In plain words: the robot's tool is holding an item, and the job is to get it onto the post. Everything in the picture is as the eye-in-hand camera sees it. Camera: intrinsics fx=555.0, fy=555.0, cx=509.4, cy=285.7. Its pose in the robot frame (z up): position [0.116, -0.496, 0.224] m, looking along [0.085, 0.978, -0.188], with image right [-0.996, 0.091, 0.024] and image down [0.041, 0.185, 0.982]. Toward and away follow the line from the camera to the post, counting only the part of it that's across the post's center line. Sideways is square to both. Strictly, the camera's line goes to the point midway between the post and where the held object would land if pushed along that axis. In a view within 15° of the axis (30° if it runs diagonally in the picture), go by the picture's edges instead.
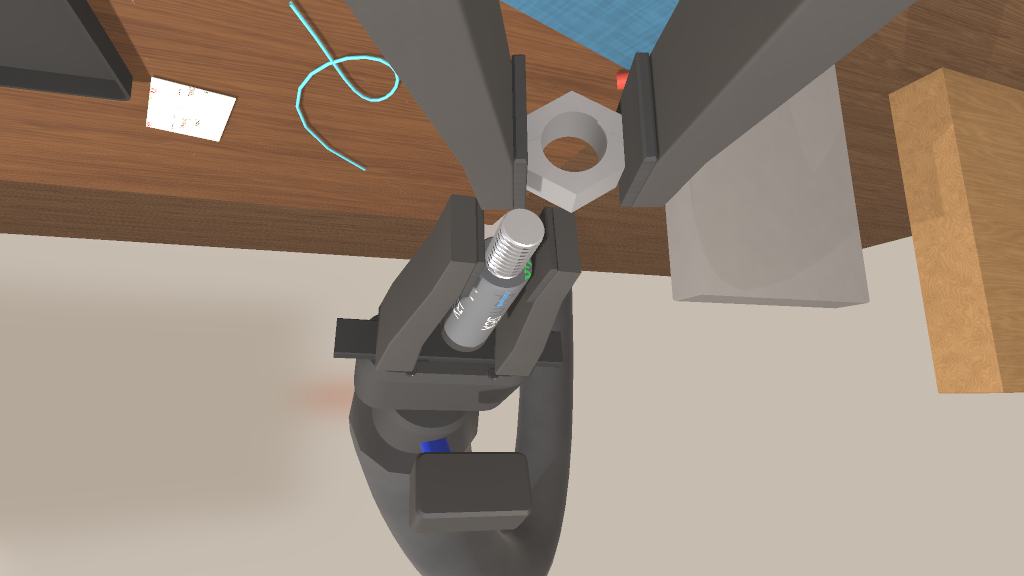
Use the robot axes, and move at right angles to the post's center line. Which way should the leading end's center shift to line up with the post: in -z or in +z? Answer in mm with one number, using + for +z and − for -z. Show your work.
Move right ≈ -1.7 mm, along [-0.83, 0.20, 0.52]
Move away from the camera ≈ 1.2 mm, along [-0.41, 0.39, -0.82]
z: -1.7 × 0.52 + 1.2 × -0.82 = -1.9 mm
Answer: -1.9
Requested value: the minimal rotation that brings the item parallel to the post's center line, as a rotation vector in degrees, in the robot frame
[12, 0, -17]
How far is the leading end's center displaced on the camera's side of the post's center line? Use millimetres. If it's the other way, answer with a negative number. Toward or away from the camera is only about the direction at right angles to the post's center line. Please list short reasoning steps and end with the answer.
Leading end at [569, 164], post at [523, 226]
Gap along the axis ≈ 29.1 mm
Pushed straight on, it lands at [527, 233]
Its miss has a component of 3.8 px towards the camera
Scale that way ≈ 3.13 px/mm
Offset = 3.8 / 3.13 = 1.2 mm
Answer: 1.2
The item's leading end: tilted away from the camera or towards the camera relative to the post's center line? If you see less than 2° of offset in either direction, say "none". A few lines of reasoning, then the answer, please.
If it were straight, the item would be seen about 44° from end-on
It's seen about 26° from end-on
Its tail end leans 44 - 26 = 18° towards the camera, so its leading end points away from the camera
Answer: away
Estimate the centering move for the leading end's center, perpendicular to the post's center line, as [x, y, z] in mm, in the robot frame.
[0.9, 0.1, -1.9]
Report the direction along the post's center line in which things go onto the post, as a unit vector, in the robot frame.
[0.37, 0.90, 0.24]
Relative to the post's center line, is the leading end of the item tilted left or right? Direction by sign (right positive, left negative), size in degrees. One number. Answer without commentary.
9
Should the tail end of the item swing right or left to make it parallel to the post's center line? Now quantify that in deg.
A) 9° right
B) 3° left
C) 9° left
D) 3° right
A
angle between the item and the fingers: 0°
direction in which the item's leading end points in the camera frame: [0.01, 0.23, 0.97]
